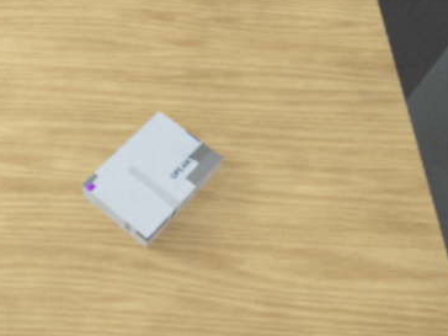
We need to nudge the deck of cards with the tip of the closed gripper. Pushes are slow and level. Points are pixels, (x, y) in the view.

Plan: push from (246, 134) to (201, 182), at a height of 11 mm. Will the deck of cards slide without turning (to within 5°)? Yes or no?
No
